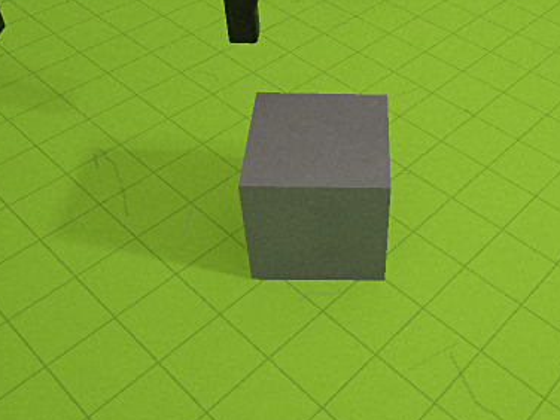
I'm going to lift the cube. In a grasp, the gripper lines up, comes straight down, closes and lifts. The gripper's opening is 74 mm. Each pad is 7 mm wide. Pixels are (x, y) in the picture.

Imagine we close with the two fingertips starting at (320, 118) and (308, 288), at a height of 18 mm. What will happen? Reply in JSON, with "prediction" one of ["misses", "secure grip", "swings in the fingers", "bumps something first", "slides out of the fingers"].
{"prediction": "secure grip"}
